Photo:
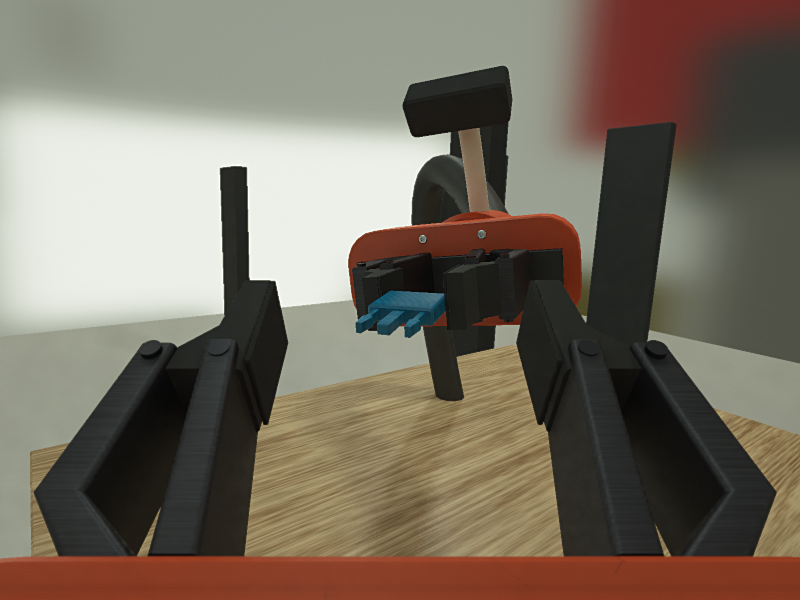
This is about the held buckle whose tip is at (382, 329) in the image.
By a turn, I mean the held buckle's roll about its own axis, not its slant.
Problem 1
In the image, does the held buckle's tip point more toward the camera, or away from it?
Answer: toward

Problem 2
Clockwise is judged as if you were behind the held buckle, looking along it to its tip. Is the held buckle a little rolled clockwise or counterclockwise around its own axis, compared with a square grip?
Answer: counterclockwise

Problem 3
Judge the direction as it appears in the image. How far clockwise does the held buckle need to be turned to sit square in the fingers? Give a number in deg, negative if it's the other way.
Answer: -5
